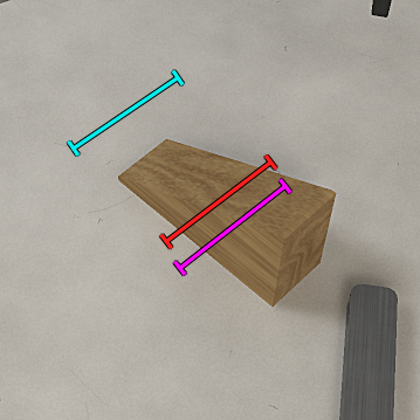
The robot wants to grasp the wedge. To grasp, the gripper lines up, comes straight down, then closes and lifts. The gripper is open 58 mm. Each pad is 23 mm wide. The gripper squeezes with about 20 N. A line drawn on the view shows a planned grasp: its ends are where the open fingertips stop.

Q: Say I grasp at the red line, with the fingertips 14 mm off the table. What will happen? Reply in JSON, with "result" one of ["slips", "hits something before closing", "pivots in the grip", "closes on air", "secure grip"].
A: {"result": "secure grip"}
